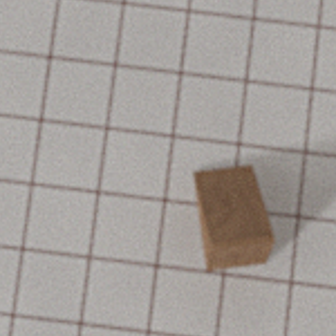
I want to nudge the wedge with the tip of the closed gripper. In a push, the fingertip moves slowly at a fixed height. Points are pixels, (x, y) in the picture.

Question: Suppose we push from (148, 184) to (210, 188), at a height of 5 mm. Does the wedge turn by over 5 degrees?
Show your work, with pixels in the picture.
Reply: In the picture, it goes mostly right.
The center of mass is at (233, 224). Projected to the push's height, it's at (232, 229).
The push's line passes above the center of mass.
Pushing right, above the center of mass, turns it clockwise.
Answer: Yes
